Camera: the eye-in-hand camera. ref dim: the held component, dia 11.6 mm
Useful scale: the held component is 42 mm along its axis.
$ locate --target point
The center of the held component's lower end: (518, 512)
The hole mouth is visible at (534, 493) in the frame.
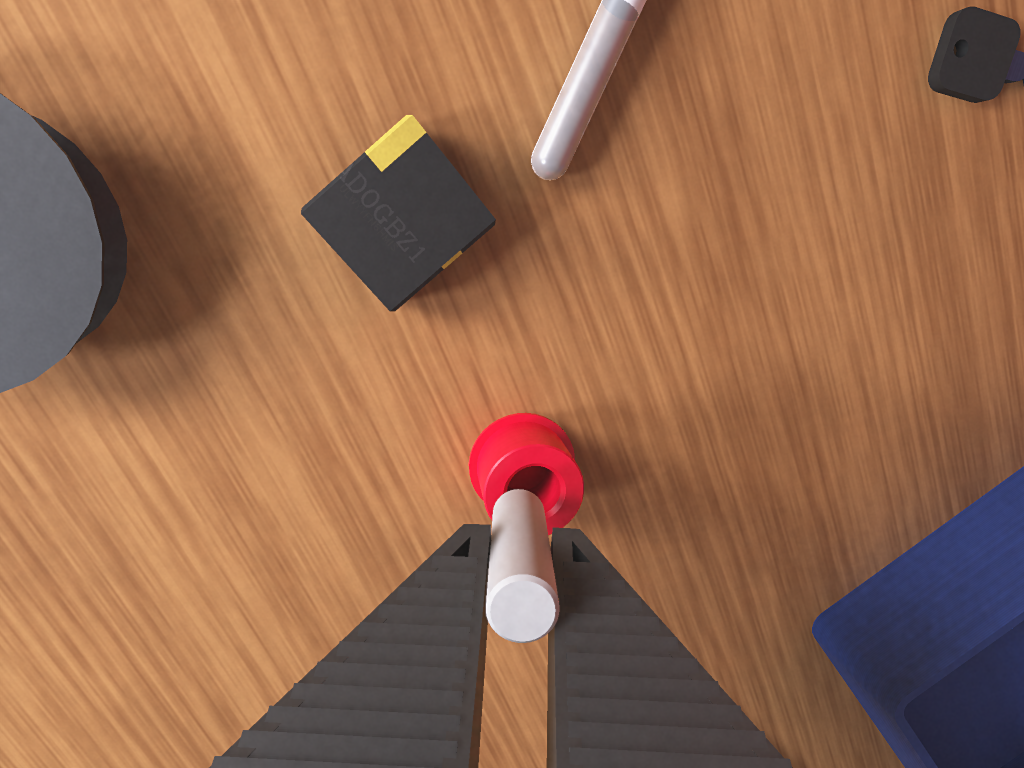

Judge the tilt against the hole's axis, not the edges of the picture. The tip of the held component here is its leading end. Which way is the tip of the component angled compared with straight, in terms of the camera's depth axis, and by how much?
Away from the camera, 9°
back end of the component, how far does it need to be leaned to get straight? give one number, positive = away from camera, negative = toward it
+9°
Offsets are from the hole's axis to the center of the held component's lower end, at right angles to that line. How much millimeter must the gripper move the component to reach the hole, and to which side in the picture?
5.1 mm to the right
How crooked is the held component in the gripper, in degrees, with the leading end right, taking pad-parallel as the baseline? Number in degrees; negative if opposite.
-2
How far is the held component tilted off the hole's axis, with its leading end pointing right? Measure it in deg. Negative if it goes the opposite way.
+6
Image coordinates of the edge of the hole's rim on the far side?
(543, 516)
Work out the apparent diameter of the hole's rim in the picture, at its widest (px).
55 px
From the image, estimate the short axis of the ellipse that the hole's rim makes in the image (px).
49 px
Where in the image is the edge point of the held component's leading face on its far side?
(526, 533)
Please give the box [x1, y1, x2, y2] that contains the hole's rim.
[507, 467, 561, 518]
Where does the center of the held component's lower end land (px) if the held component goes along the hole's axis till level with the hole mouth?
(513, 499)
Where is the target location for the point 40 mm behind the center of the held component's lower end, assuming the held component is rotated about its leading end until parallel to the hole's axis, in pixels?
(558, 625)
